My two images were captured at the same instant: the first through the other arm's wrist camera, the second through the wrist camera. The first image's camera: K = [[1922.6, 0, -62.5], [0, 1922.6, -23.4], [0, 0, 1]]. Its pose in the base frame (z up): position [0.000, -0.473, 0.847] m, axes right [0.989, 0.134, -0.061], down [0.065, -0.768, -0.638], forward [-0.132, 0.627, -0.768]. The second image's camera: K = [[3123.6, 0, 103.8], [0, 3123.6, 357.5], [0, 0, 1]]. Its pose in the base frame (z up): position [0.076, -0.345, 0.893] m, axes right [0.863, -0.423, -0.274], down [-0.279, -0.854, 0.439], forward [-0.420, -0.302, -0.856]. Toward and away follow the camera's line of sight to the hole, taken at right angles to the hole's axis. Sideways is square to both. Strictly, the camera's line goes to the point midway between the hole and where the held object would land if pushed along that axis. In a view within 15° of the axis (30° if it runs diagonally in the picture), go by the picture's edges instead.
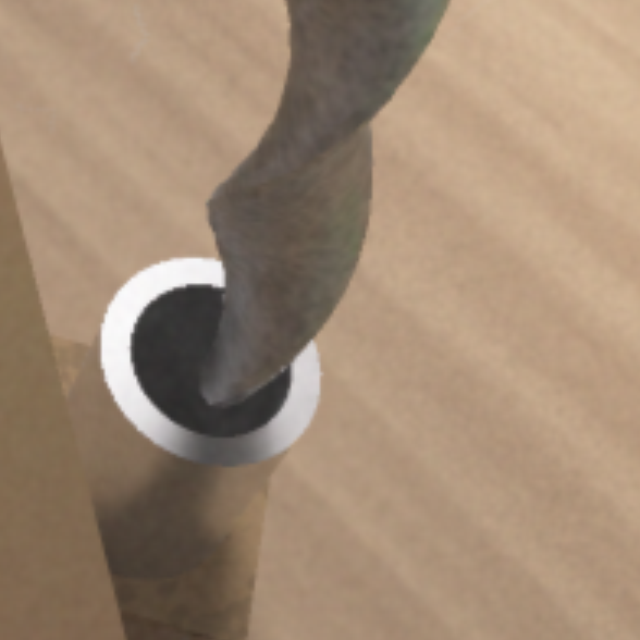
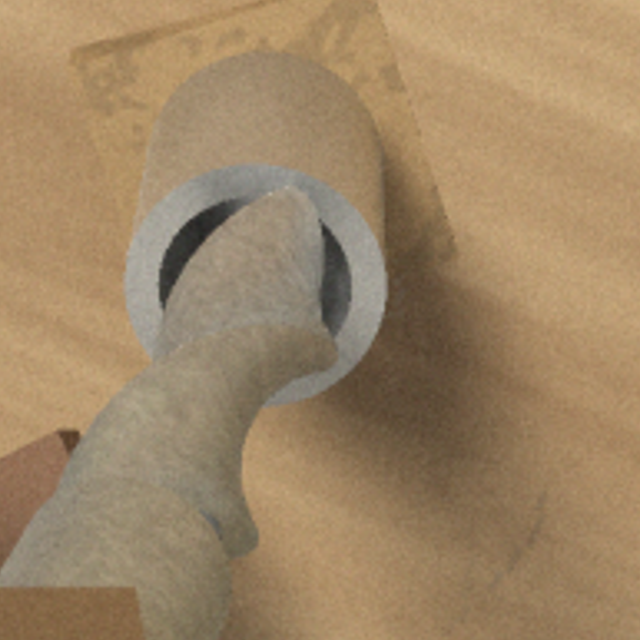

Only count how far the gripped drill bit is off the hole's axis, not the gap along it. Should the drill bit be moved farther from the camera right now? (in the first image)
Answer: No
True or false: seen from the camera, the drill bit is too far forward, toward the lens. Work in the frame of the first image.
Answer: False
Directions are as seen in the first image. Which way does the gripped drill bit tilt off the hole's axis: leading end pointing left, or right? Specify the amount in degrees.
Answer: 8° right
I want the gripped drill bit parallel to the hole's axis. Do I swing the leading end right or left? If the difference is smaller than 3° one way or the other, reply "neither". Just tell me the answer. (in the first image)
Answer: left
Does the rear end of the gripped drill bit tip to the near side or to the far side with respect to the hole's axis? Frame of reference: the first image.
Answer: far side
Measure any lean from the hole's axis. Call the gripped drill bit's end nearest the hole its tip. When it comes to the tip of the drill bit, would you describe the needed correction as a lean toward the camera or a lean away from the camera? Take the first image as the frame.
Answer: Away
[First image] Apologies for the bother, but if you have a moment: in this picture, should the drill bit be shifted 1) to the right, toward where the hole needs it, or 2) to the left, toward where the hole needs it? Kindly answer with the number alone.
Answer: 2
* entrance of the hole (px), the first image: (211, 358)
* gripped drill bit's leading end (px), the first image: (246, 352)
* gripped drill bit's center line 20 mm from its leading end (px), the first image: (295, 187)
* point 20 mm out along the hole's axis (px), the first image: (292, 223)
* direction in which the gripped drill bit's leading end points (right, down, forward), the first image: [-0.04, 0.68, 0.73]
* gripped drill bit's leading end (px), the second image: (285, 266)
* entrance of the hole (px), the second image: (254, 287)
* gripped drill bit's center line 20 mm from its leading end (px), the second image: (225, 381)
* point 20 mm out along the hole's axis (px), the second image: (244, 417)
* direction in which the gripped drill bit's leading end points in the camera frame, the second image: [0.22, -0.35, 0.91]
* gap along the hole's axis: 0.5 mm
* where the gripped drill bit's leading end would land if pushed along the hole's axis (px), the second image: (285, 263)
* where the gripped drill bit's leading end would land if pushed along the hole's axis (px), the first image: (244, 356)
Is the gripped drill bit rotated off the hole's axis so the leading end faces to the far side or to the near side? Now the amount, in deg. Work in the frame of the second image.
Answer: 1° to the far side
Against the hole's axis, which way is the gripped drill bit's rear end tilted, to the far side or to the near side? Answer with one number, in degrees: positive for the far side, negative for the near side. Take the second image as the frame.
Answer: -1
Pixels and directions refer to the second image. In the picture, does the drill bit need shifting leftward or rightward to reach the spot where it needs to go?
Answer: It needs shifting leftward.
